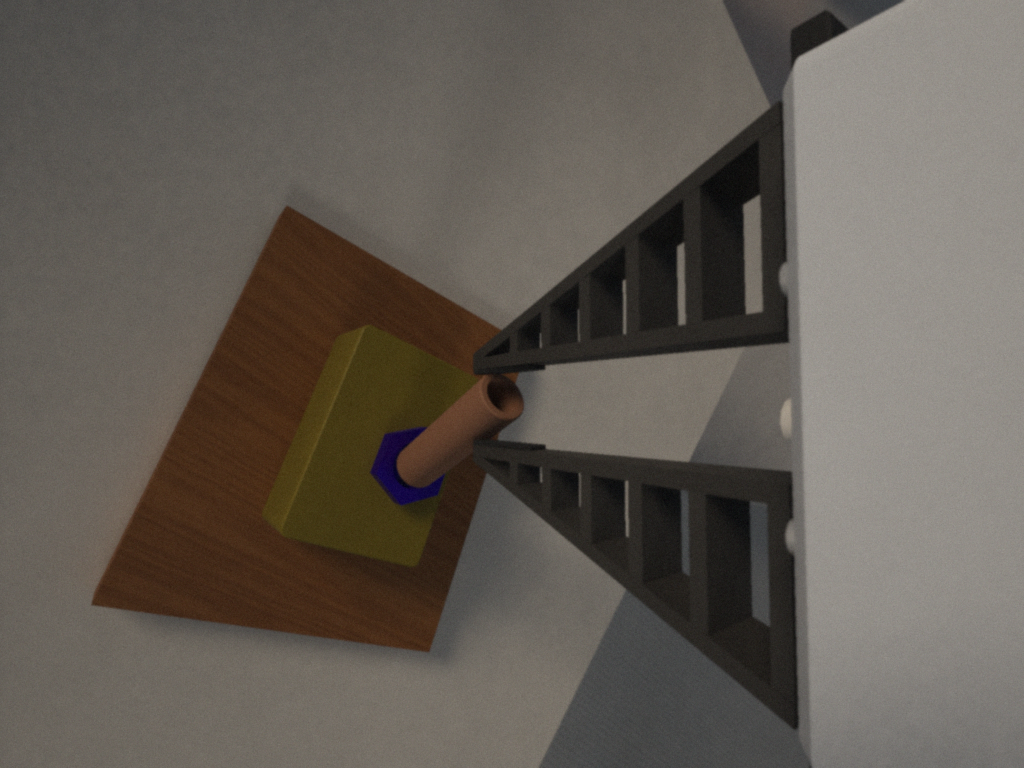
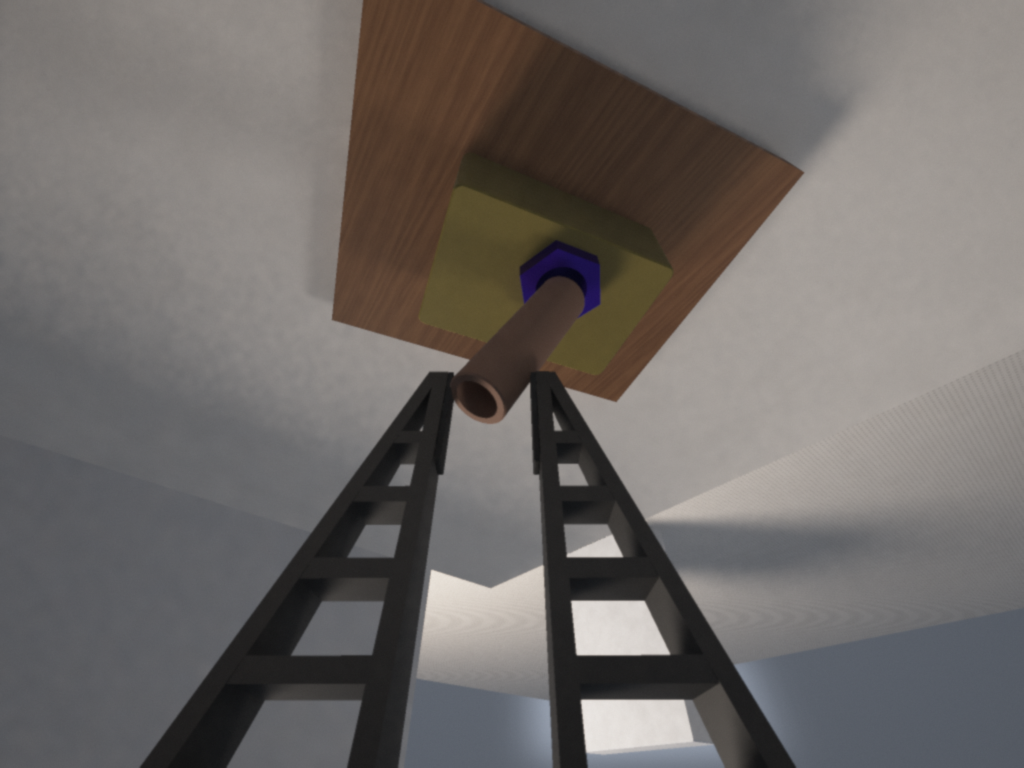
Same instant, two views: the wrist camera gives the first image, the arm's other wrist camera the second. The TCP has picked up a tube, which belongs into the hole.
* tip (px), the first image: (417, 466)
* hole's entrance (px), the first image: (415, 465)
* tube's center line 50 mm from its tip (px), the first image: (489, 406)
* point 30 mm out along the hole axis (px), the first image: (454, 473)
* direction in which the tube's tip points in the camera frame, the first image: [-0.57, 0.48, 0.67]
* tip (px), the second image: (561, 299)
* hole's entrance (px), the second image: (561, 290)
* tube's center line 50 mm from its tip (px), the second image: (490, 383)
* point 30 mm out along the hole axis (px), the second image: (569, 344)
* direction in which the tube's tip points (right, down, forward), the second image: [0.45, -0.59, 0.68]
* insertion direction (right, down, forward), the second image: [0.00, -0.70, 0.71]
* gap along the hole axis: 4 mm
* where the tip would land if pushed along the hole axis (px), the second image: (561, 293)
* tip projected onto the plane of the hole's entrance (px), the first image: (412, 465)

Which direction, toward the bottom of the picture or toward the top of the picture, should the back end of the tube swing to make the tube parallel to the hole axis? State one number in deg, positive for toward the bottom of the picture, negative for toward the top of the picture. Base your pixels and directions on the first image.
26.7

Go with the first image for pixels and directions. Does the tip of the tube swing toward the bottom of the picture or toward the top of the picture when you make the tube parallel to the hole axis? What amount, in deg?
up, 26.7 degrees

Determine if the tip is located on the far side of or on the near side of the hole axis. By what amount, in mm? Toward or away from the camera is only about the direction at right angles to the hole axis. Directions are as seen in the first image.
near side, 1 mm

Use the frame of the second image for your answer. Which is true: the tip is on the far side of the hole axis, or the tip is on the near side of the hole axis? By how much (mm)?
far side, 1 mm

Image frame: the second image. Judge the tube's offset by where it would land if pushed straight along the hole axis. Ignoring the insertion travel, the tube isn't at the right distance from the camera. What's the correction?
Bring it closer to the camera.

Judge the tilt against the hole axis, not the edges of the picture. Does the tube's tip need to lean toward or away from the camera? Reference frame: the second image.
It needs to lean toward the camera.

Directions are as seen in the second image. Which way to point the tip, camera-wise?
Toward the camera.
